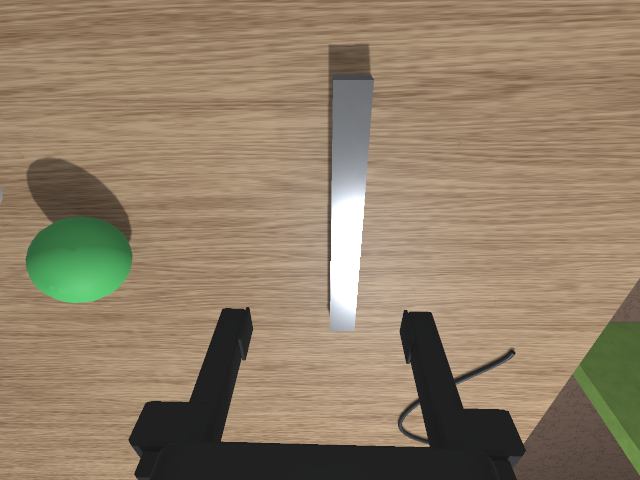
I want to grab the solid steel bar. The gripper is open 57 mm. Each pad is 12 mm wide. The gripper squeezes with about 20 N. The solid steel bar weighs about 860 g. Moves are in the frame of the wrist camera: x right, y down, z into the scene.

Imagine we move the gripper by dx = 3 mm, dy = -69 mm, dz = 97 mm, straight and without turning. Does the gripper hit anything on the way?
No
